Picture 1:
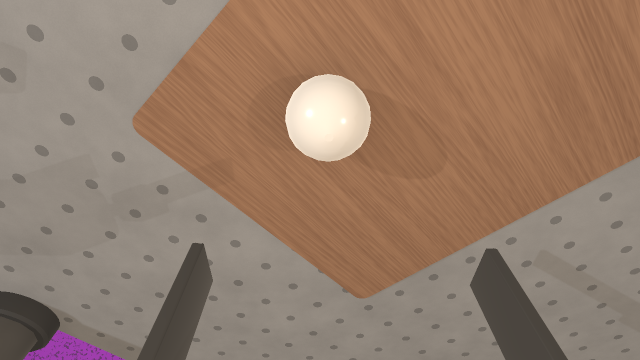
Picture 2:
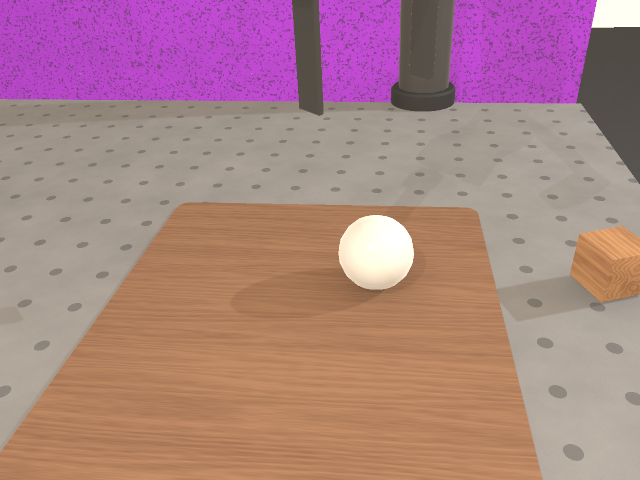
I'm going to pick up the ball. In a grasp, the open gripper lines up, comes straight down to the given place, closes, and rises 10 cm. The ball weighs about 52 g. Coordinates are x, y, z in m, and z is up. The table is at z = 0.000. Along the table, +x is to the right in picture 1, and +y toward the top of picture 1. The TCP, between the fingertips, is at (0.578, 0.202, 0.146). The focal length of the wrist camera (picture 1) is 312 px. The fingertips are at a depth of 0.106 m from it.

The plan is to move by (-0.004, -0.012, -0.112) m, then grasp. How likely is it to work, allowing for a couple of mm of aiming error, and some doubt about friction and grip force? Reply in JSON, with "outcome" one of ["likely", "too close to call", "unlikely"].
{"outcome": "too close to call"}

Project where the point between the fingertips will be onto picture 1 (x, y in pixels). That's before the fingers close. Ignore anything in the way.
(325, 144)

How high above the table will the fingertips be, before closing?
0.034 m

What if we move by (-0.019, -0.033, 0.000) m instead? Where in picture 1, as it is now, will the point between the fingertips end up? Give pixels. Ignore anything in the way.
(293, 319)

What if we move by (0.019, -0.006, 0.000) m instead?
(397, 275)

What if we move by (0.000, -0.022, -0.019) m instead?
(338, 263)
